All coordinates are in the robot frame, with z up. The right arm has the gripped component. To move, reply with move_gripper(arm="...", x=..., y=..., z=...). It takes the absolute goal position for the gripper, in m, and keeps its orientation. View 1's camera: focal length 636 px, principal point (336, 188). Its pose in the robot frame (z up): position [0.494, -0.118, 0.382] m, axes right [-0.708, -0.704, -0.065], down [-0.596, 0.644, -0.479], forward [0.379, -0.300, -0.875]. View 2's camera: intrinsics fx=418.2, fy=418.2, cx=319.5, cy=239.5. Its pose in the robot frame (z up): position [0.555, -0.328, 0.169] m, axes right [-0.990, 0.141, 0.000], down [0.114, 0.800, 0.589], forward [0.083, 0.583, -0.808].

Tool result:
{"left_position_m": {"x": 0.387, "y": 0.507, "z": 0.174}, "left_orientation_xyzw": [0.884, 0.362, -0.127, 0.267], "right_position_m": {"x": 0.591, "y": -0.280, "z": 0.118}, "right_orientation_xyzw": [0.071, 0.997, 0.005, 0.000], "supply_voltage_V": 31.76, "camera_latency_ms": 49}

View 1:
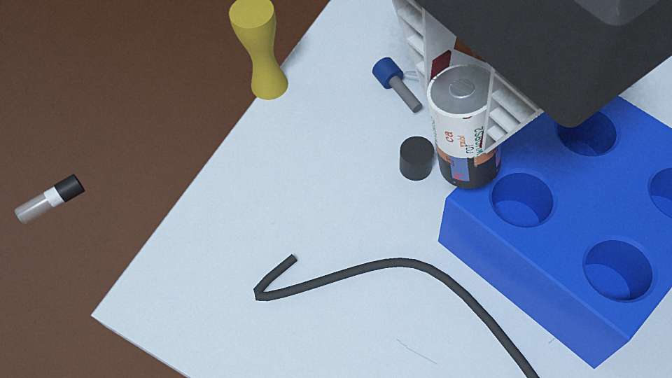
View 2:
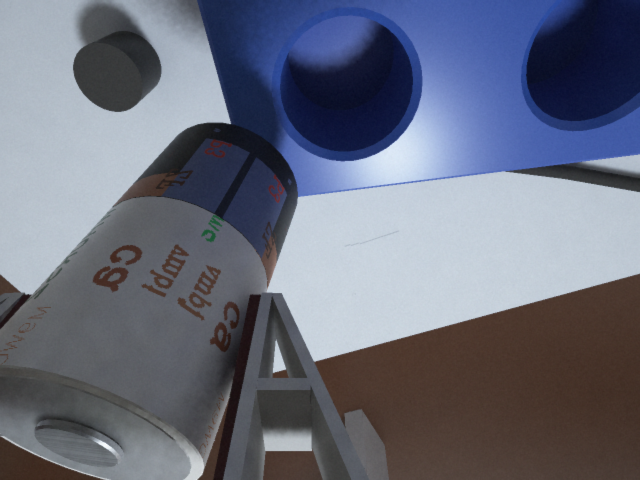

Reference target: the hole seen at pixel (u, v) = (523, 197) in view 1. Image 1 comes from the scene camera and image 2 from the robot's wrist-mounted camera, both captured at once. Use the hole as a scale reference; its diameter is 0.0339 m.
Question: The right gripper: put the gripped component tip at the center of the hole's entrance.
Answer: move_gripper(arm="right", x=0.561, y=-0.293, z=0.100)

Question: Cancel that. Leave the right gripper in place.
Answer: move_gripper(arm="right", x=0.591, y=-0.280, z=0.118)
